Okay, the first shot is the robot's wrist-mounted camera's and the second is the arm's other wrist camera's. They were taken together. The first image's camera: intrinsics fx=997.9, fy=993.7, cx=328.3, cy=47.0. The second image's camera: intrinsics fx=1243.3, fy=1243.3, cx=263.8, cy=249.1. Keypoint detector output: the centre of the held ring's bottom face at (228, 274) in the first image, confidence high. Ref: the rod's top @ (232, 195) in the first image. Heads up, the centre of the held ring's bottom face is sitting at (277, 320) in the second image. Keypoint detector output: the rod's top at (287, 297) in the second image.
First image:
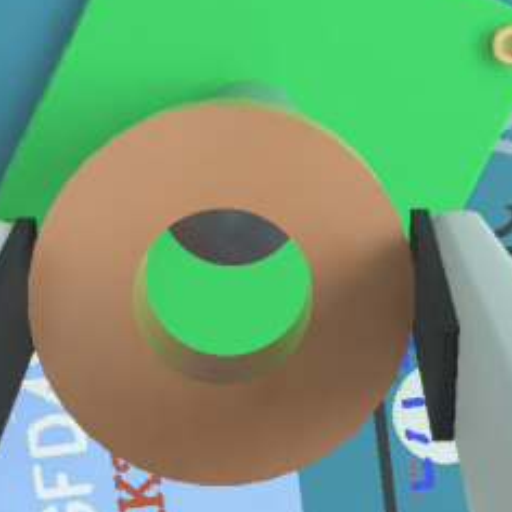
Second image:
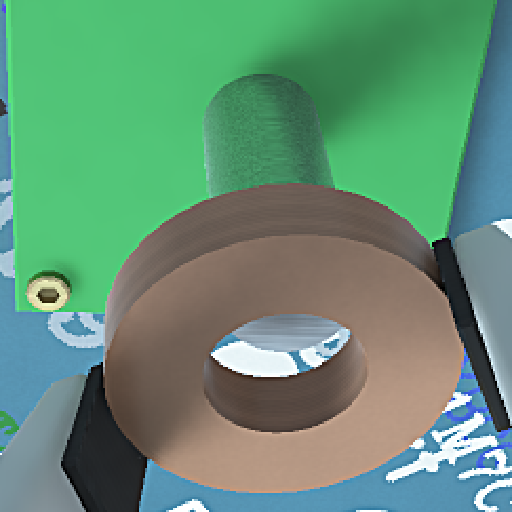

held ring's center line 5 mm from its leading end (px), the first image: (225, 286)
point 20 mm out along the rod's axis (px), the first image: (219, 243)
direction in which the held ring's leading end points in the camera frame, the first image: [-0.05, -0.03, 1.00]
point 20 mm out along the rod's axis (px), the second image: (305, 410)
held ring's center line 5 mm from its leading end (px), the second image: (281, 351)
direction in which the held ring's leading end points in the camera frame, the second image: [-0.09, -0.63, 0.77]
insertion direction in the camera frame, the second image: [-0.08, -0.58, 0.81]
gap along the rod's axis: 11.1 mm
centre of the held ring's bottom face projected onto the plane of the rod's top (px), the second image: (269, 262)
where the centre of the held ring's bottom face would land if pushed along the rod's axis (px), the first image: (234, 244)
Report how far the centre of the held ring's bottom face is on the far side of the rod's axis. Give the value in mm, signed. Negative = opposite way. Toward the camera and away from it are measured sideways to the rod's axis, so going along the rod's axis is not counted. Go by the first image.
5.8
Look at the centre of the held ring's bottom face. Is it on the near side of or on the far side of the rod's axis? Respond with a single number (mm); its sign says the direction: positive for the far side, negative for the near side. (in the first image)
5.8
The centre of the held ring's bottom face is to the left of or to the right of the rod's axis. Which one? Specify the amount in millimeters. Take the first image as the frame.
1.5 mm right
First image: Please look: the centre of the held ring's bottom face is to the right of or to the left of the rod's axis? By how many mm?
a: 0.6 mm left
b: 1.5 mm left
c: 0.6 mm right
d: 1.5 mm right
d
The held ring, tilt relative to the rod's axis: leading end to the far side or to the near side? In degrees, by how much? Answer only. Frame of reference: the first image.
3.5° to the far side
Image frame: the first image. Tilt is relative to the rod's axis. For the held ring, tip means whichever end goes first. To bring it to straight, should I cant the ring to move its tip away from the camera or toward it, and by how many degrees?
Tip toward the camera, 3.5°
